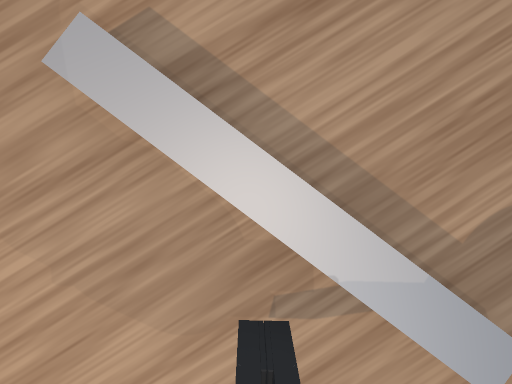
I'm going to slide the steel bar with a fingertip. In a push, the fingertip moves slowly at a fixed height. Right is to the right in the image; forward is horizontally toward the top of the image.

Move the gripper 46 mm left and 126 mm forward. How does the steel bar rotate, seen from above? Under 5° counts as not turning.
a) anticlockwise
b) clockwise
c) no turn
b
